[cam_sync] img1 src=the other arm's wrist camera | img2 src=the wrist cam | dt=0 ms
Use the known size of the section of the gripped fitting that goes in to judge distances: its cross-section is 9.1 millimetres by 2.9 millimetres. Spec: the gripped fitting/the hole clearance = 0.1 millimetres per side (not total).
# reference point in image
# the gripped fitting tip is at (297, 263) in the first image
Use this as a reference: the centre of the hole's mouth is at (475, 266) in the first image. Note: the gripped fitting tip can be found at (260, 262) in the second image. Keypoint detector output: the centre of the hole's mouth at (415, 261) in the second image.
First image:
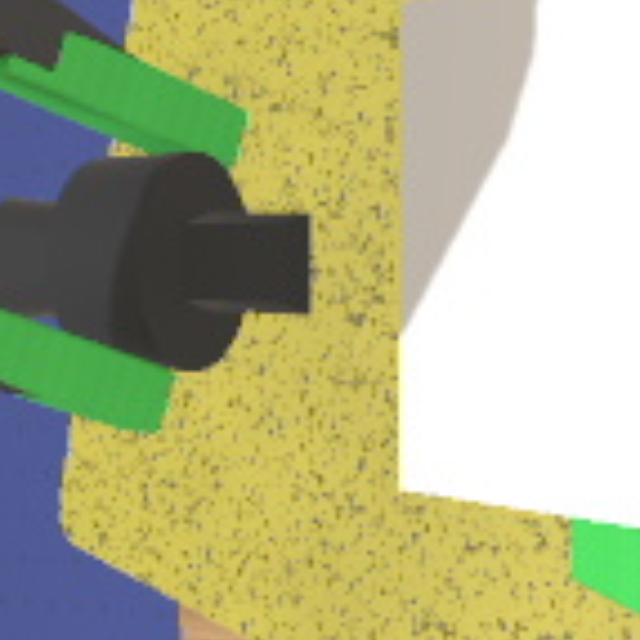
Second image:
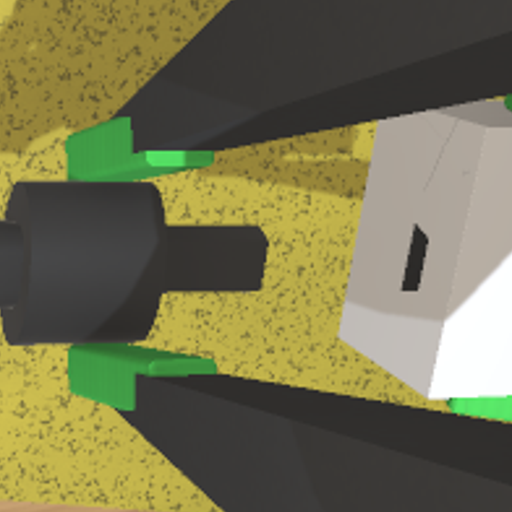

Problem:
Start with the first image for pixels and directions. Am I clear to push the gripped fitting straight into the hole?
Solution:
Yes. It's lined up and straight, so guide it straight in.
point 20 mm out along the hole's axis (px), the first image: (318, 264)
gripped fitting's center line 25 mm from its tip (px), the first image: (144, 260)
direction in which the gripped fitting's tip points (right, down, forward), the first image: [0.62, 0.00, -0.78]
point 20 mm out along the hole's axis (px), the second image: (280, 262)
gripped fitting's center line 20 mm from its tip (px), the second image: (113, 263)
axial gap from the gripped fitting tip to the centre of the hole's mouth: 22.9 mm
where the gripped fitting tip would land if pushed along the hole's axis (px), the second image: (415, 260)
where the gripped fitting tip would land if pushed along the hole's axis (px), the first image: (475, 265)

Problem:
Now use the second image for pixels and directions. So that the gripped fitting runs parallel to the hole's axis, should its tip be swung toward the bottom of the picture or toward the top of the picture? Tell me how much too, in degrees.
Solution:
0°
